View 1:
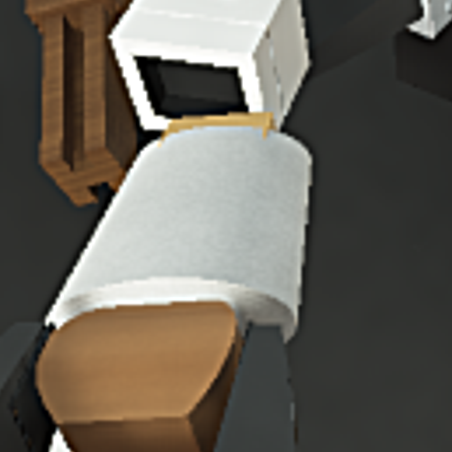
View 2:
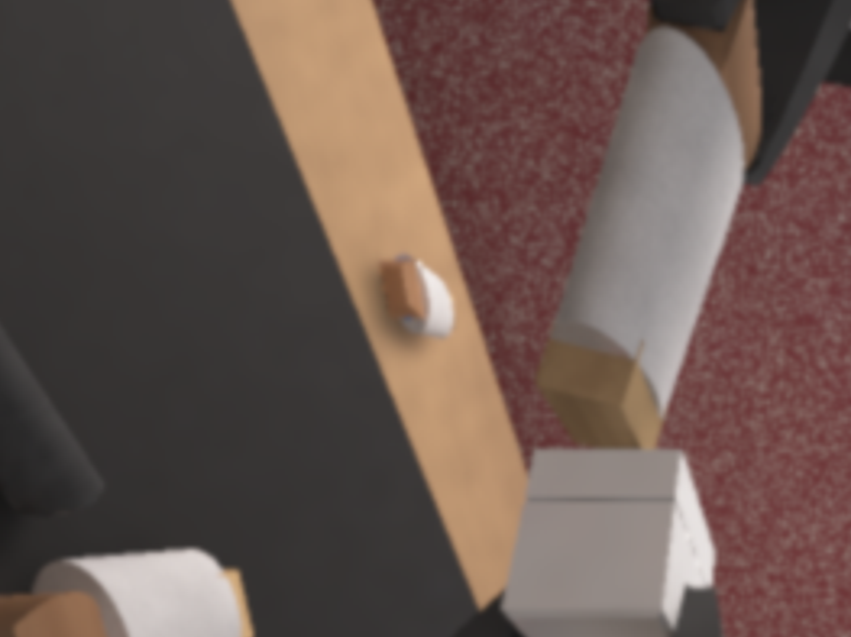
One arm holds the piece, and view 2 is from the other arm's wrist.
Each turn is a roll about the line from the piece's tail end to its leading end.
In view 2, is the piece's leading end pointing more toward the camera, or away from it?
toward

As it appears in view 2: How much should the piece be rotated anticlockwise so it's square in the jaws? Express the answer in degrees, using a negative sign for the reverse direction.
5
